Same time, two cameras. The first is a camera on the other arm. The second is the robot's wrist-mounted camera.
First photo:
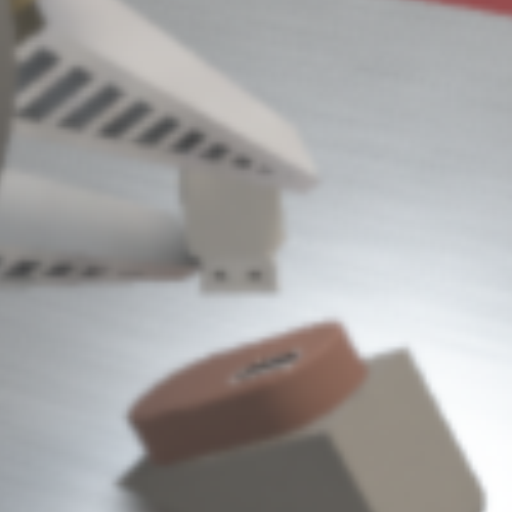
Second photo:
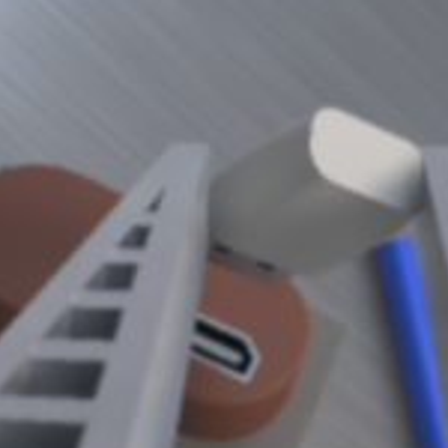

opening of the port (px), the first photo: (268, 365)
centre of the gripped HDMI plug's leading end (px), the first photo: (241, 289)
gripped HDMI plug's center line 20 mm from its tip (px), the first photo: (229, 189)
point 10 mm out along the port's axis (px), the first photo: (241, 317)
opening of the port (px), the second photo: (200, 337)
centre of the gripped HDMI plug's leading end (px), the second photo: (226, 253)
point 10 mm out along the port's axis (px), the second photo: (210, 294)
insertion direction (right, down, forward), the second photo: [-0.19, 0.72, 0.67]
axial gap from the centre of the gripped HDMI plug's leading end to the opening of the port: 14 mm
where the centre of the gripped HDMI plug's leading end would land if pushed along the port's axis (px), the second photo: (212, 314)
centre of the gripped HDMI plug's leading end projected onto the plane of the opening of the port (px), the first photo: (278, 354)

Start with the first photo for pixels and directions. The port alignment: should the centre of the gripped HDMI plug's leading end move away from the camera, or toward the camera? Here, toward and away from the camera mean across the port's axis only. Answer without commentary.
toward

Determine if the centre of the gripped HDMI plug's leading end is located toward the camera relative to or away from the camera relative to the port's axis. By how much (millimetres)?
away, 3 mm

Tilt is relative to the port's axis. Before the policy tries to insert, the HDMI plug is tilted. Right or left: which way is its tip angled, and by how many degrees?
Left, 20 degrees

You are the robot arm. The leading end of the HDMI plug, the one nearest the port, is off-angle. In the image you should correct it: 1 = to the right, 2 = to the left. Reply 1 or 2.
1

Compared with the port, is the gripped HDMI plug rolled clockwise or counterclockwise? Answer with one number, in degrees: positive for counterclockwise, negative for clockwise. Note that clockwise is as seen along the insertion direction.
+22

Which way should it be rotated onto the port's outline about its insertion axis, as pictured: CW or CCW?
CW

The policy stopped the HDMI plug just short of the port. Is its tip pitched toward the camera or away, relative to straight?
Its tip is pitched away from the camera.

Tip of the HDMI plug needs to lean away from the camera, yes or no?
No

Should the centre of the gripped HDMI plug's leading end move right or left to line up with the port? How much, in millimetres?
left, 3 mm

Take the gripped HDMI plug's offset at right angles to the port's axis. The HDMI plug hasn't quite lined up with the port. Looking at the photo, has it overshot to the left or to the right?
It has overshot to the right.
